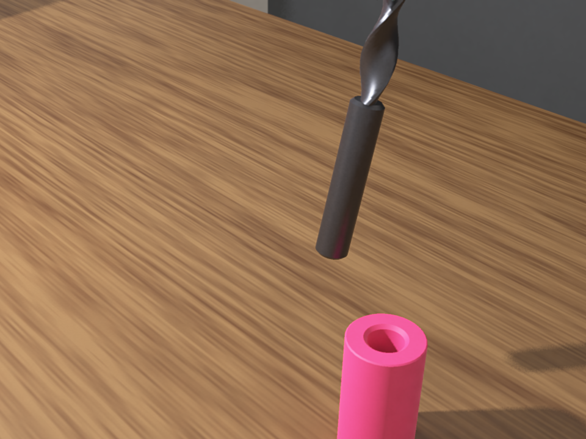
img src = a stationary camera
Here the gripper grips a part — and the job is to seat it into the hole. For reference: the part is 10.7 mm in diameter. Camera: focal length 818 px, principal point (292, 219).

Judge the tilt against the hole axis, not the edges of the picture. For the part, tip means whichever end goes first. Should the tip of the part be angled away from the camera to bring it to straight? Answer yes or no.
yes

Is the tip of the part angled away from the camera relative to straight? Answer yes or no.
no

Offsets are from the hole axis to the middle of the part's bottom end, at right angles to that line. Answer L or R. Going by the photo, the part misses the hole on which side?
L

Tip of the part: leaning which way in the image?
Left

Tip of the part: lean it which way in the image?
Right

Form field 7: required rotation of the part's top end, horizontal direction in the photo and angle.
Left, 9°

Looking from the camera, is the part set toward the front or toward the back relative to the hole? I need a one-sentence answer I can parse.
It is set toward the back.
